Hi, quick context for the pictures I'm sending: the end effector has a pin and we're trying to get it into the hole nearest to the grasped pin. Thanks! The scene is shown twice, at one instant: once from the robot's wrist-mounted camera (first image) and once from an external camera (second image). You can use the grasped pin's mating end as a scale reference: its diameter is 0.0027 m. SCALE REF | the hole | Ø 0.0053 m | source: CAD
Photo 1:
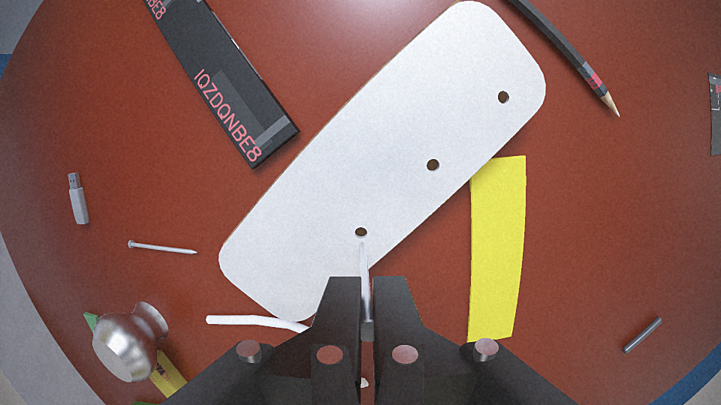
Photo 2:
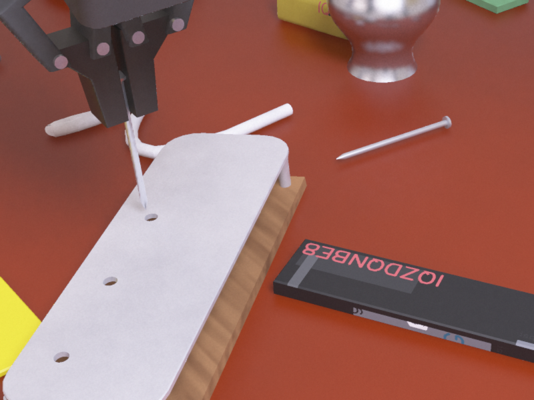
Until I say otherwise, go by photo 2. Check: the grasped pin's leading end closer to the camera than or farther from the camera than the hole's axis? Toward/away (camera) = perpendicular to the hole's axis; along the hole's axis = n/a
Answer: farther

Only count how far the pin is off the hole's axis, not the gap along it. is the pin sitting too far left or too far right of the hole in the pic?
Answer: too far left

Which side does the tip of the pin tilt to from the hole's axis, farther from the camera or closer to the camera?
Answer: farther

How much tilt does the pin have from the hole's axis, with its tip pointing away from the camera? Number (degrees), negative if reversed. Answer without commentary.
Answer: 7.2
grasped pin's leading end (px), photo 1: [362, 241]
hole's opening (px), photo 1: [360, 233]
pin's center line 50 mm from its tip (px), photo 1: [366, 306]
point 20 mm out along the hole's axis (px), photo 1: [360, 256]
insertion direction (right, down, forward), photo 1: [0.02, -0.33, 0.94]
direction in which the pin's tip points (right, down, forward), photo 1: [-0.02, -0.21, 0.98]
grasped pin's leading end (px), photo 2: [145, 209]
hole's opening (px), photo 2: [151, 217]
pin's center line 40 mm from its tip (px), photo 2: [128, 124]
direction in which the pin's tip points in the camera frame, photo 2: [0.08, 0.77, 0.63]
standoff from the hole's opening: 2.5 mm
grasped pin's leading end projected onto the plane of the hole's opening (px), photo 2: [146, 214]
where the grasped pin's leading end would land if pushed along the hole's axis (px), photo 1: [362, 239]
